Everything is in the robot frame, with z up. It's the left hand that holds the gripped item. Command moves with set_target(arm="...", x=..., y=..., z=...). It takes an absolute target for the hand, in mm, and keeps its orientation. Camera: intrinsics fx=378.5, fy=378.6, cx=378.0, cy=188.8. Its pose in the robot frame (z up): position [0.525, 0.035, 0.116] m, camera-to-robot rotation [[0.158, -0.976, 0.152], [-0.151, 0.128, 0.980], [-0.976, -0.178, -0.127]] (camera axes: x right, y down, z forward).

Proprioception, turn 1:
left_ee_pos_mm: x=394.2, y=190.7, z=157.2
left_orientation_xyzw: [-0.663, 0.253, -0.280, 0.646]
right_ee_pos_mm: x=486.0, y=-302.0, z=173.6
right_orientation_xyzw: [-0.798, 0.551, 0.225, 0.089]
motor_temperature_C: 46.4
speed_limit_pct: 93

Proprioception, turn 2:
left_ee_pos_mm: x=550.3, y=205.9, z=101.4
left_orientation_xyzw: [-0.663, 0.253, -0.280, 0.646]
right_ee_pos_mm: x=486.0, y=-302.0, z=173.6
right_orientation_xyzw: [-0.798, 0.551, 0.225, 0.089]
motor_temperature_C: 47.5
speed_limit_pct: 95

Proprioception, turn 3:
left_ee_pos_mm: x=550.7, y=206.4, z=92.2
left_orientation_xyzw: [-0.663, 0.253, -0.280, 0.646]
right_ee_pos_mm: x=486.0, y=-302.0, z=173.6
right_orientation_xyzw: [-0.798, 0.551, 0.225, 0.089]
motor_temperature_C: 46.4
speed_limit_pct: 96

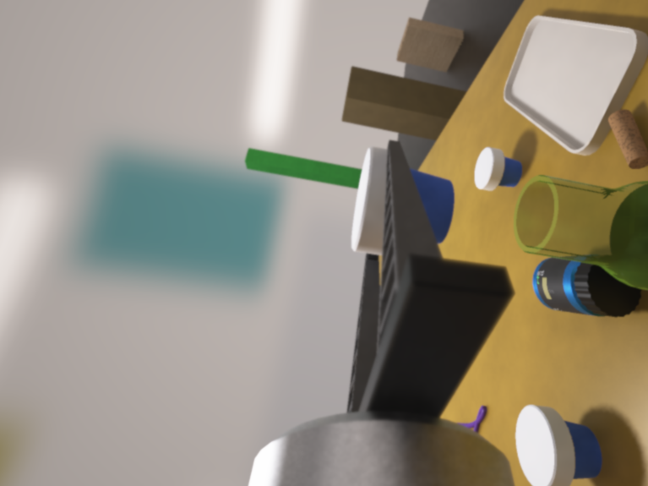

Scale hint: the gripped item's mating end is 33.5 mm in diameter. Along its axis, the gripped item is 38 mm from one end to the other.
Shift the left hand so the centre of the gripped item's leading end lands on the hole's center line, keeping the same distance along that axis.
set_target(arm="left", x=559.0, y=217.0, z=92.2)

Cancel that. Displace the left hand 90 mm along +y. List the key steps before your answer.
Now at x=550.7, y=206.4, z=92.2
Move by x=0.0, y=90.0, z=0.0
x: 550.7 + 0.0 = 550.7
y: 206.4 + 90.0 = 296.4
z: 92.2 + 0.0 = 92.2
Answer: set_target(arm="left", x=550.7, y=296.4, z=92.2)

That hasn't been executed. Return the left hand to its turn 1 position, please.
set_target(arm="left", x=394.2, y=190.7, z=157.2)
